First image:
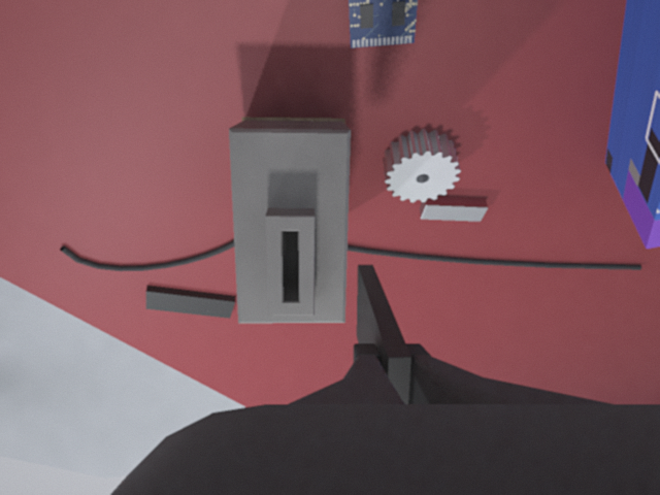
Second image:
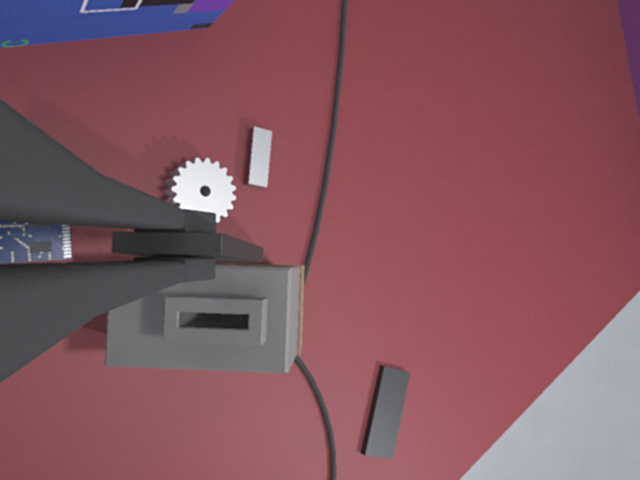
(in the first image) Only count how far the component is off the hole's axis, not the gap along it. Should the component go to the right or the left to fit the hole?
It should go to the left.

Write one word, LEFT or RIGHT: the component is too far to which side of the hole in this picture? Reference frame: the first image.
RIGHT

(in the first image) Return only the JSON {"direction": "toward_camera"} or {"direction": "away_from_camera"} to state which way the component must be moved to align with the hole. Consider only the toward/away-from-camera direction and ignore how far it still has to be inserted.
{"direction": "toward_camera"}

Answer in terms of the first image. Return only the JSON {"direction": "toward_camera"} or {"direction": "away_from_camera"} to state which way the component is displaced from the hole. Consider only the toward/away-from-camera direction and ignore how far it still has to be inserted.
{"direction": "away_from_camera"}

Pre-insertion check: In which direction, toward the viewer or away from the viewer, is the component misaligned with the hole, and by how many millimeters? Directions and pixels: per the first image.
Away from the viewer, 12 mm
